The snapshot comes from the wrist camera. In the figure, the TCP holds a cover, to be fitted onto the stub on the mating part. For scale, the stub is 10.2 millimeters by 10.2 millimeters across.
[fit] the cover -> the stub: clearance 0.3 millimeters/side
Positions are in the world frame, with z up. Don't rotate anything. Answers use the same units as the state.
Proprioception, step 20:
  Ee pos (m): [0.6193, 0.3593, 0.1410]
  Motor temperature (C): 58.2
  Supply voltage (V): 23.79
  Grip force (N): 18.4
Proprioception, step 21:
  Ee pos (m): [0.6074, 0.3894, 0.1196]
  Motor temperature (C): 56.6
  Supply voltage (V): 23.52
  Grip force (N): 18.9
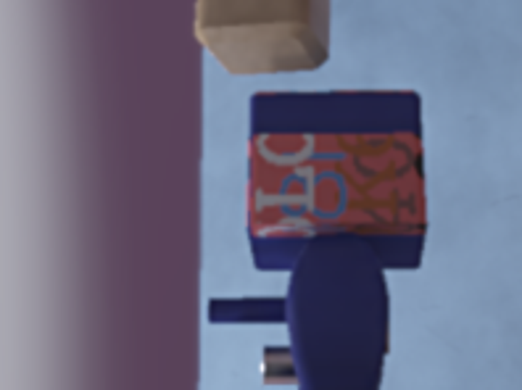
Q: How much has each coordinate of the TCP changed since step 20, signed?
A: [-0.0119, 0.0301, -0.0214]
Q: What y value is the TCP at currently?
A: 0.3894
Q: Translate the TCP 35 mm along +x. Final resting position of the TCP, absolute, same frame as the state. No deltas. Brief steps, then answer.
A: Now at [0.6074, 0.3894, 0.1196]
Move by [0.0350, 0.0000, 0.0000]
x: 0.6074 + 0.0350 = 0.6424
y: 0.3894 + 0.0000 = 0.3894
z: 0.1196 + 0.0000 = 0.1196
Answer: [0.6424, 0.3894, 0.1196]
